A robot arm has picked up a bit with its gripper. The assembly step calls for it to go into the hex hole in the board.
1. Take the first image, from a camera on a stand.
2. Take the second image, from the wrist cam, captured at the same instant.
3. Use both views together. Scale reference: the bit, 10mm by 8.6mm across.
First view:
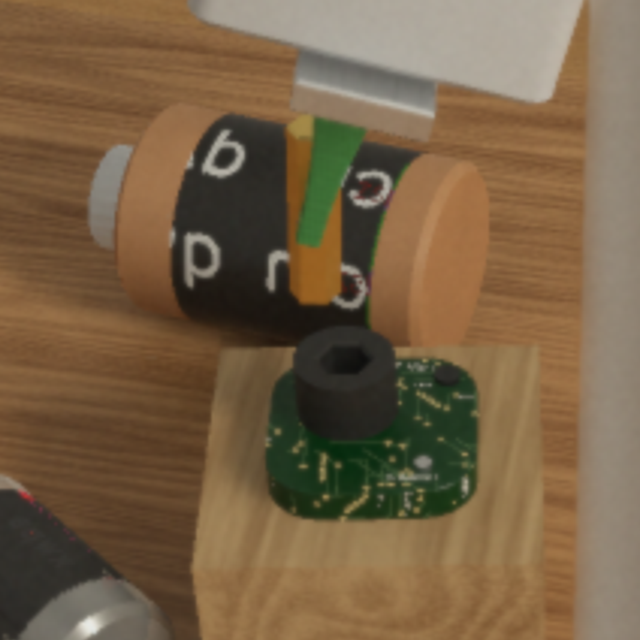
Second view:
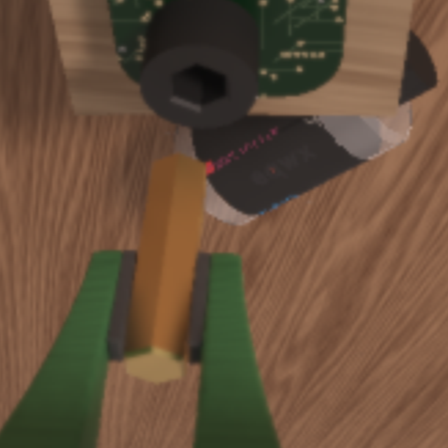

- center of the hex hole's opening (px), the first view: x=344, y=357
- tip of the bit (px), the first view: x=315, y=292
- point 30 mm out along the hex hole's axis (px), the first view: x=334, y=233
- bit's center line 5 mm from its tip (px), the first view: x=315, y=271
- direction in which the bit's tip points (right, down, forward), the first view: [-0.10, 0.75, 0.65]
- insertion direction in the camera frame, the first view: [-0.04, 0.73, 0.68]
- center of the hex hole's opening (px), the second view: x=198, y=88
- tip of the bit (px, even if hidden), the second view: x=180, y=170
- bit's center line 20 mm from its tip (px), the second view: x=167, y=268
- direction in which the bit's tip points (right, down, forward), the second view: [0.06, -0.80, 0.59]
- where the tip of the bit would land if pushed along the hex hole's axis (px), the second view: x=186, y=107
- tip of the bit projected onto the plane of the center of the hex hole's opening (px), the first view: x=320, y=350
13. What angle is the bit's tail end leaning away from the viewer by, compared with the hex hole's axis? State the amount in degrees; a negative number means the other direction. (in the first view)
1
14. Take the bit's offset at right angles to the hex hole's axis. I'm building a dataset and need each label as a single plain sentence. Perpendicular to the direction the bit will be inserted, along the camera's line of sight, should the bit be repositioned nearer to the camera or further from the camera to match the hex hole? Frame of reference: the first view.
It should be repositioned nearer to the camera.
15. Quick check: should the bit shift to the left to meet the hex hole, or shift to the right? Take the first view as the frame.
It should shift to the right.
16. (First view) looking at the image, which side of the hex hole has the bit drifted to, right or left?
left
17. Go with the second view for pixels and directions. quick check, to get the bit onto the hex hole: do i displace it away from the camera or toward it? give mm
toward the camera, 5 mm
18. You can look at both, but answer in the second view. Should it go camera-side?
Yes.
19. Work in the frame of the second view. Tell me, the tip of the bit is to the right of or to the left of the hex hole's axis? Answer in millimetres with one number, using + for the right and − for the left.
-2
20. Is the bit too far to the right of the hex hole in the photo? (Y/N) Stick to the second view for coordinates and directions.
N
